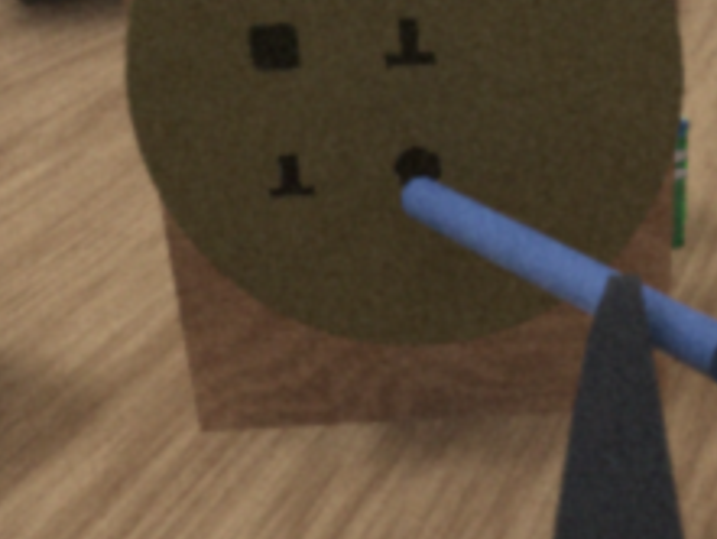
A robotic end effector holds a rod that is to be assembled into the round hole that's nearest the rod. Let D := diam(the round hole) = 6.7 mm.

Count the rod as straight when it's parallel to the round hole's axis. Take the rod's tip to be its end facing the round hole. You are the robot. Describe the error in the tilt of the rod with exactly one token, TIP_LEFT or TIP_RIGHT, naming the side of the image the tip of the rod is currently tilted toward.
TIP_LEFT

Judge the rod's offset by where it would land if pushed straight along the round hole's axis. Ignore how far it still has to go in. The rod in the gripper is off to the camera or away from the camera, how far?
Away from the camera, 2.8 mm.

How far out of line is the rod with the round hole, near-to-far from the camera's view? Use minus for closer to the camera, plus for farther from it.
+2.8 mm

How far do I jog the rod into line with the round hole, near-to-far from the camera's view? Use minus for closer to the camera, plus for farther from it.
-2.8 mm

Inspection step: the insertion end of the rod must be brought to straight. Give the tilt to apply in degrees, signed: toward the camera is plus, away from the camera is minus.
6°
